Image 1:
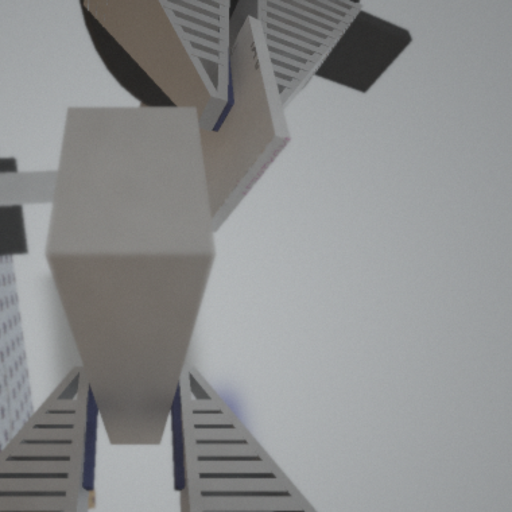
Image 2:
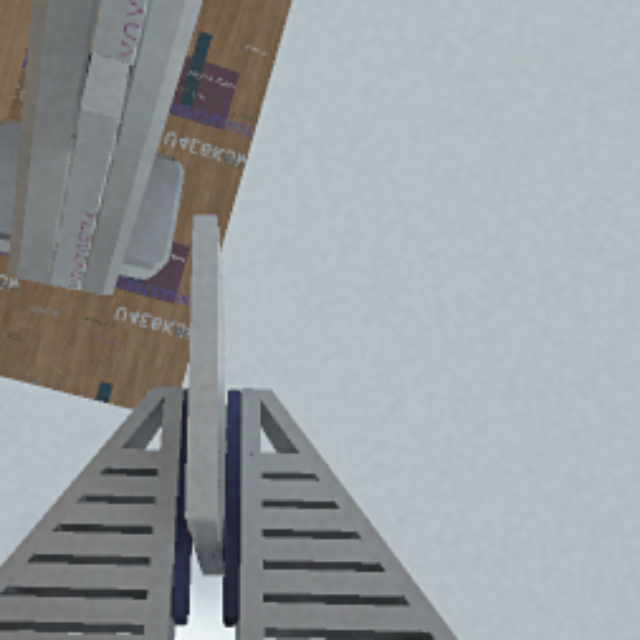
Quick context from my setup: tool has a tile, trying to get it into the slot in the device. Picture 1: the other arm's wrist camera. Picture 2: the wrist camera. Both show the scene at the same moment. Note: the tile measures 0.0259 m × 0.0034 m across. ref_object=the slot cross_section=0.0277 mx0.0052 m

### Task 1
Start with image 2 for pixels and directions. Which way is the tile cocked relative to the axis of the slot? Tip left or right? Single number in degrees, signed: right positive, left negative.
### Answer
-2

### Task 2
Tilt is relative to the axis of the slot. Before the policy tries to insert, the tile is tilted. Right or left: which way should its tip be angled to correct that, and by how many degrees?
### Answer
Right, 2 degrees

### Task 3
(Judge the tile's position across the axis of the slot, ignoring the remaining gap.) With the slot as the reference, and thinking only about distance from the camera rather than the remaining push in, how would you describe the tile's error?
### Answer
Further from the camera than the target

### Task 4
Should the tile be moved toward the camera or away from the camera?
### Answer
toward the camera

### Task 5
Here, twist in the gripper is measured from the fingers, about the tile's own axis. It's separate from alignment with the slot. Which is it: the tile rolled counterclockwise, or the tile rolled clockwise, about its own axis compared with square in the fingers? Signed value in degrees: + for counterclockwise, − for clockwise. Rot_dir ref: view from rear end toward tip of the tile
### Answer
4

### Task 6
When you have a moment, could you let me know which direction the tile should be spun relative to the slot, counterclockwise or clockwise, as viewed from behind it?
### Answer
Clockwise

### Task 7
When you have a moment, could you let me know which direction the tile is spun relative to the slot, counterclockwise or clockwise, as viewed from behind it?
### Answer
Counterclockwise
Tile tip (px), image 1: [240, 191]
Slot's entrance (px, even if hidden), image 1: [136, 204]
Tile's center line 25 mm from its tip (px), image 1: [230, 117]
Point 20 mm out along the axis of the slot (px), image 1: [136, 140]
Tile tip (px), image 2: [210, 268]
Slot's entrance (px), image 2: [77, 221]
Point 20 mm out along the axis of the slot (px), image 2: [56, 327]
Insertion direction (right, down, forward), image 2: [0.02, -0.80, 0.60]
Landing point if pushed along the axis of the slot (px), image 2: [211, 246]
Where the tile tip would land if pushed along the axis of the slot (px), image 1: [243, 207]
